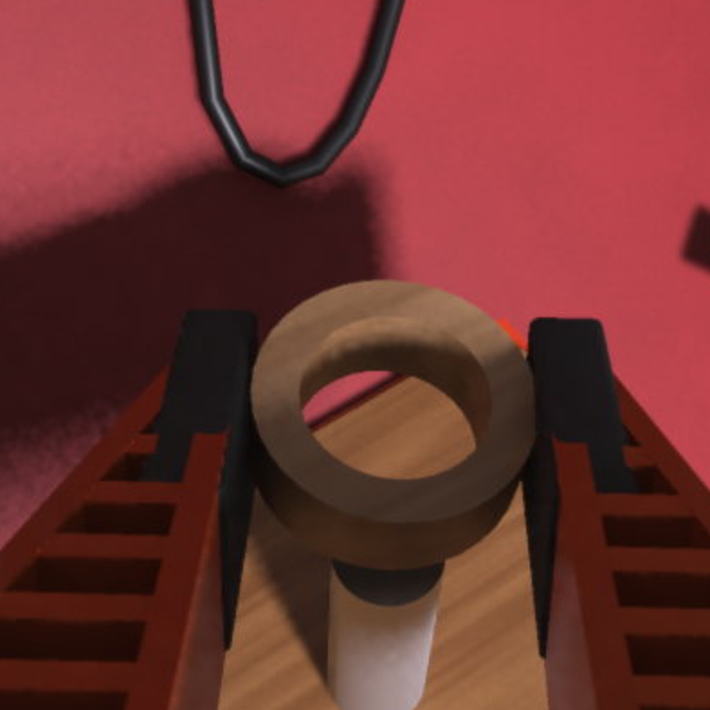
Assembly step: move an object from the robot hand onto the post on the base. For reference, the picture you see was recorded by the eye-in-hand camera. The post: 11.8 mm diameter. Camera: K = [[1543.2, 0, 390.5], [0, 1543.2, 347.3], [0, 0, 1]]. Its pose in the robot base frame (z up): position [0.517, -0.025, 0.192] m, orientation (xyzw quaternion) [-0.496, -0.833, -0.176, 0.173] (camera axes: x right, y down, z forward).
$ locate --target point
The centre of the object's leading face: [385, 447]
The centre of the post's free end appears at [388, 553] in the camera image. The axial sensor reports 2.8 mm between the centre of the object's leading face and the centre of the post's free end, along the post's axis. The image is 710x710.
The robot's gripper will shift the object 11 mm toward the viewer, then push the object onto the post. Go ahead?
No. Tilt the object's back end 4° to the left, pivoting on its leading end. Then make that move, and slide it straight on.

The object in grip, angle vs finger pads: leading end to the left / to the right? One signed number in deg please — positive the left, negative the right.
6

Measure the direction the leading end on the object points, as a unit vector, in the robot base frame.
[0.47, 0.55, -0.70]

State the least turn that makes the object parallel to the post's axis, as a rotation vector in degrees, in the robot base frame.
[3, 1, 3]

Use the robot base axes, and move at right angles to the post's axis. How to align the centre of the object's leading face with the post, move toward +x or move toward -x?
+x
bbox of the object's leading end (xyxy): [248, 335, 520, 570]
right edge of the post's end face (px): [445, 559]
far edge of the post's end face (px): [393, 503]
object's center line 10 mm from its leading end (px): [396, 395]
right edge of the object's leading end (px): [520, 464]
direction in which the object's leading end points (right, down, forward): [-0.11, 0.57, 0.81]
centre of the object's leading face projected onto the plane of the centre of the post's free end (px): [384, 460]
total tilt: 4°
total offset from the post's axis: 11 mm
